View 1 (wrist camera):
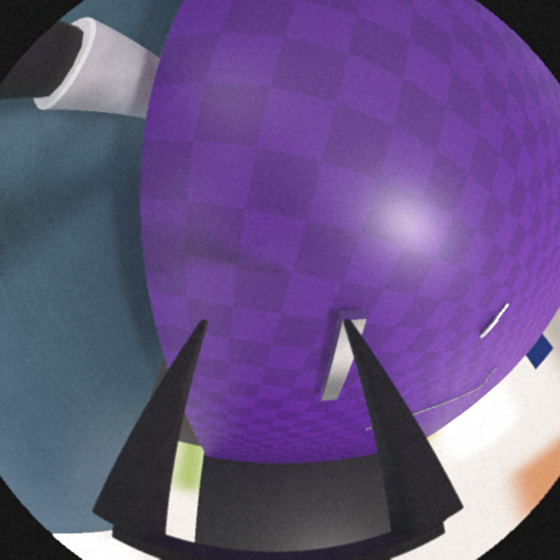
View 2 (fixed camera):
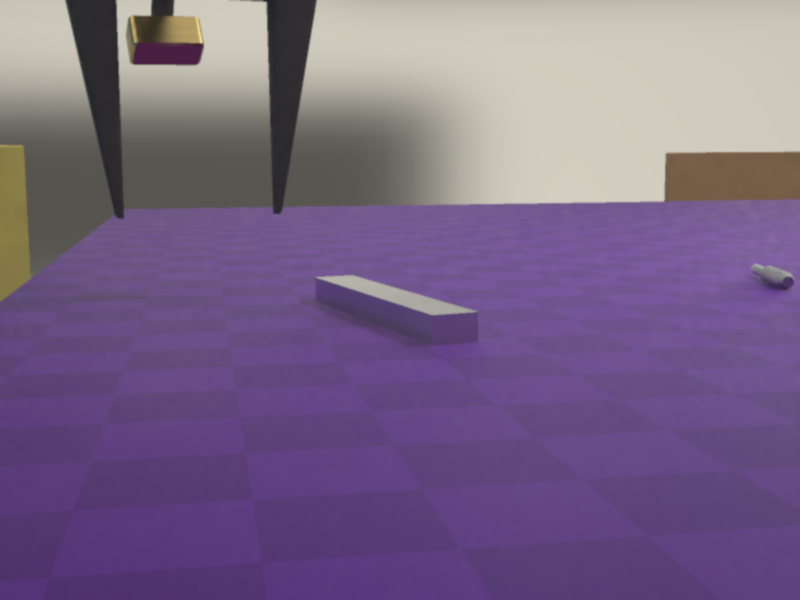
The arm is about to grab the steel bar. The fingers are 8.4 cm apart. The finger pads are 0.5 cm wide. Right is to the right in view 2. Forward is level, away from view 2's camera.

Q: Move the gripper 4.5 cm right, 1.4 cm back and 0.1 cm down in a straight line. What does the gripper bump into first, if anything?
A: Nothing
